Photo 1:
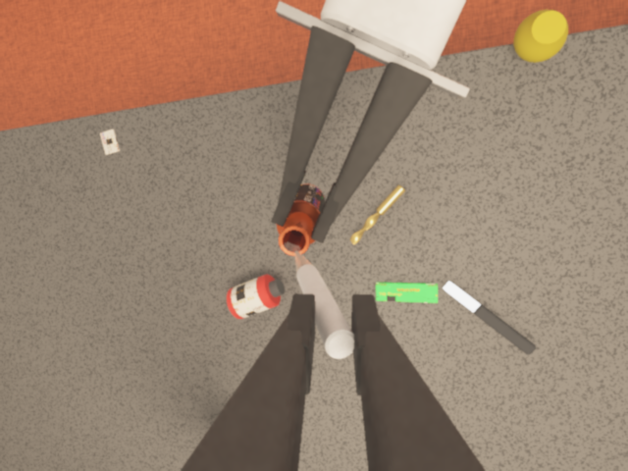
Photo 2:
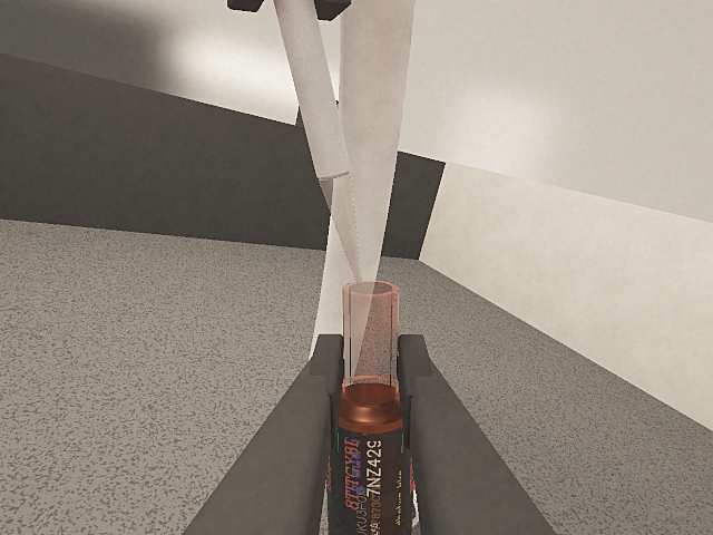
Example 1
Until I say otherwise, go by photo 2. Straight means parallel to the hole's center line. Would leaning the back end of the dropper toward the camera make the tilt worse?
Yes
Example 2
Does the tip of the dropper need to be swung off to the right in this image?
No.
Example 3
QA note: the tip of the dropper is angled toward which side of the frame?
Right
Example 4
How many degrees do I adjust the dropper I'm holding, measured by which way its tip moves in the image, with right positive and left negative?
-12°
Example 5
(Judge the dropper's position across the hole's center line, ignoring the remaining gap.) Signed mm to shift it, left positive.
-4.0 mm
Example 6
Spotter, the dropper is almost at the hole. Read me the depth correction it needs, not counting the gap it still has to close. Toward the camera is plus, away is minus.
+5.9 mm
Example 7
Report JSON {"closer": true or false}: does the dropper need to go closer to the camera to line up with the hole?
{"closer": true}
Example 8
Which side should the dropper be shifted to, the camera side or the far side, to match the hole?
The camera side, 5.9 mm.
